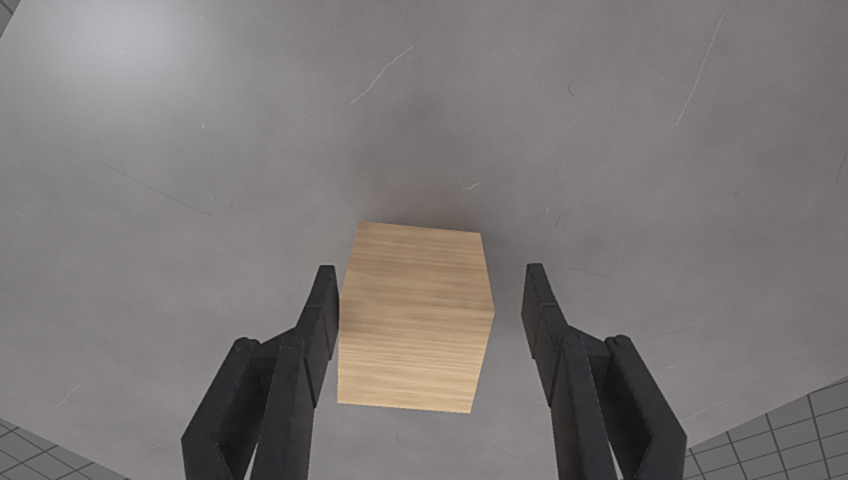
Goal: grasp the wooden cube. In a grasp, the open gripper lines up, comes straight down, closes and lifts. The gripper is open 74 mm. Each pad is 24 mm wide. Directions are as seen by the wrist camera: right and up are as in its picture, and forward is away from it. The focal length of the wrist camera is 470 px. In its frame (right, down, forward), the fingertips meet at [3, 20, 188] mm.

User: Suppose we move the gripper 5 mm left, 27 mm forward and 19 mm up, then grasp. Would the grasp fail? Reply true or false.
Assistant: false

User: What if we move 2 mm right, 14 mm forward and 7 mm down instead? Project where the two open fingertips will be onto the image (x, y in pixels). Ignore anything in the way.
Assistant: [348, 304] and [520, 302]
